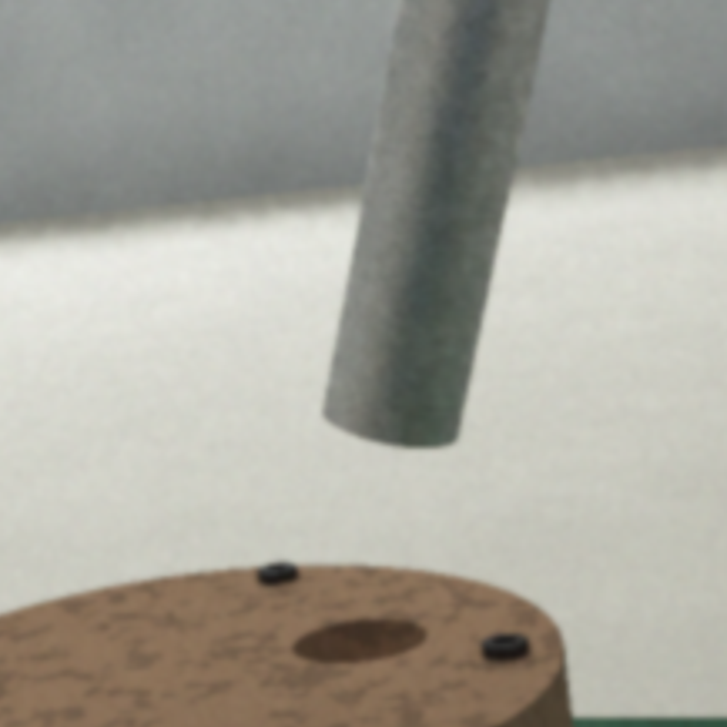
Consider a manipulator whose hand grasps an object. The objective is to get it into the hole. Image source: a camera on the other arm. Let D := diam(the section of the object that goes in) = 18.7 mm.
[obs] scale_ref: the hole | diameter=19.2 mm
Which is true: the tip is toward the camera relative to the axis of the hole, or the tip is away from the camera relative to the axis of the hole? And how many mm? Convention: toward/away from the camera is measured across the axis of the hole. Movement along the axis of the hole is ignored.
6.3 mm toward
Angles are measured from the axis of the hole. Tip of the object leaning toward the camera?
No
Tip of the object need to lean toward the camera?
Yes
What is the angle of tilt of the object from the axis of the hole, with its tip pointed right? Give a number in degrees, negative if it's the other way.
-17
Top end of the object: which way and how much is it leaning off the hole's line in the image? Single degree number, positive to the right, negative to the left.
17°
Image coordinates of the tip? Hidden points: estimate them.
(390, 423)
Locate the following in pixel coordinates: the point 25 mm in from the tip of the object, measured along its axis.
(425, 246)
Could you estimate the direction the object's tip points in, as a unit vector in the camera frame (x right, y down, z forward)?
[-0.15, 0.94, 0.31]
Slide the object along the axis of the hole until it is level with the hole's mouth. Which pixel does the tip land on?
(417, 648)
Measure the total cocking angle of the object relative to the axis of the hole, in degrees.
18
